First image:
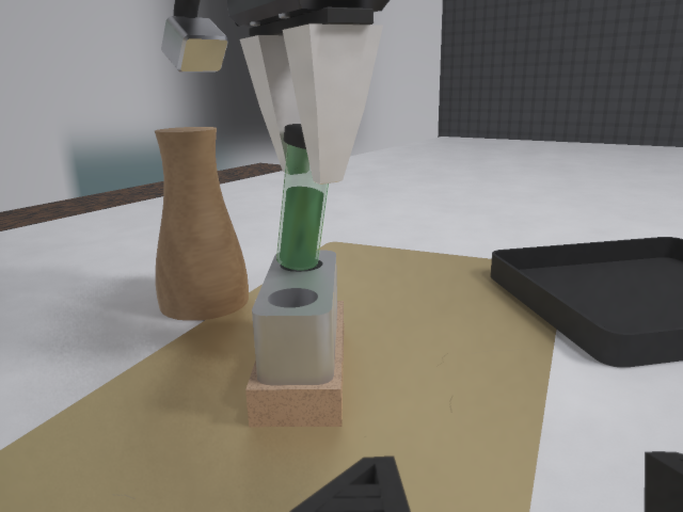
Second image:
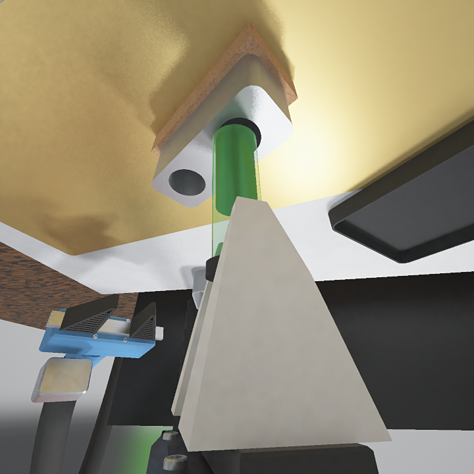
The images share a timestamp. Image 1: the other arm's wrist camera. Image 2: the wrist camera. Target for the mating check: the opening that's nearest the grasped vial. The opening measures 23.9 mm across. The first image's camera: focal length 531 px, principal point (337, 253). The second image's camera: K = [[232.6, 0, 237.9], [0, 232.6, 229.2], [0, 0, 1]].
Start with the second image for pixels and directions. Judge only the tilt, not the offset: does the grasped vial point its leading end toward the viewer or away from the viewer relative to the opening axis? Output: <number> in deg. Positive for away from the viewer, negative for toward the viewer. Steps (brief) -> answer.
Leading end at (234, 140)
30 mm back along its center line: (236, 188)
If it were straight, that would be at (234, 180)
The difference has a component of 9.1 px away from the viewer
At about 1.54 px/mm, that's 9.1 / 1.54 = 5.9 mm
Its tail end leans asin(5.9 / 30) = 11° that way, so its leading end points toward the viewer
So: -11

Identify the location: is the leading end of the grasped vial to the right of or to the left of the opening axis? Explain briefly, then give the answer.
Leading end at (234, 140), opening at (239, 138)
Gap along the axis ≈ 2.2 mm
Pushed straight in, it lands at (234, 137)
Its miss has a component of 4.9 px to the left
Scale that way ≈ 1.86 px/mm
Offset = 4.9 / 1.86 = 2.6 mm
So: left
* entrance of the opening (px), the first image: (301, 264)
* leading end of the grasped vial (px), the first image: (297, 261)
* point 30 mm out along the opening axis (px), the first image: (299, 212)
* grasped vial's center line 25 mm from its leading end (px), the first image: (302, 219)
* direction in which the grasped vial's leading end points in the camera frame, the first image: [-0.14, 0.90, 0.42]
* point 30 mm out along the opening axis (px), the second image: (239, 177)
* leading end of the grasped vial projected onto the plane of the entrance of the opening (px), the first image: (297, 265)

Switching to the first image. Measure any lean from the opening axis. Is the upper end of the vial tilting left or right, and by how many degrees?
Right, 9 degrees

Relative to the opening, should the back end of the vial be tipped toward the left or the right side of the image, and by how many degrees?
Toward the left side, 9 degrees

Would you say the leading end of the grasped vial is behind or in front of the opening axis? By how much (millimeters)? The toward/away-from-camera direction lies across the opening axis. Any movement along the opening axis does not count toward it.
1.2 mm in front
